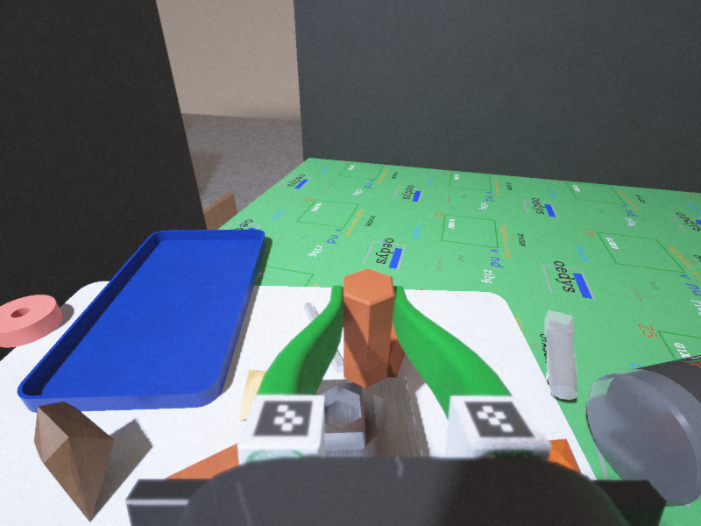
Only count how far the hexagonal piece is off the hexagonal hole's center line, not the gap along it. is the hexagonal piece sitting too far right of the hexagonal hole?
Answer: yes
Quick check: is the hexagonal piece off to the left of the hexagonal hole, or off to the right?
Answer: It's off to the right.
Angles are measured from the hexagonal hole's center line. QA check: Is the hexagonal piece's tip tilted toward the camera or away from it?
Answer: The tip is tilted 4° away from the camera.
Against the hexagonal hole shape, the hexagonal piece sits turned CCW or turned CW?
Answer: CW
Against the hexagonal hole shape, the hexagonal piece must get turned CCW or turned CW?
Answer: CCW
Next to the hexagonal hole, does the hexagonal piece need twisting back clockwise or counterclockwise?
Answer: counterclockwise
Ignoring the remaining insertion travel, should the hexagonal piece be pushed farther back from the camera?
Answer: No.
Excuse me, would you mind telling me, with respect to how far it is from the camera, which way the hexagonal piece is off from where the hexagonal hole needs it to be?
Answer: Too far from the camera
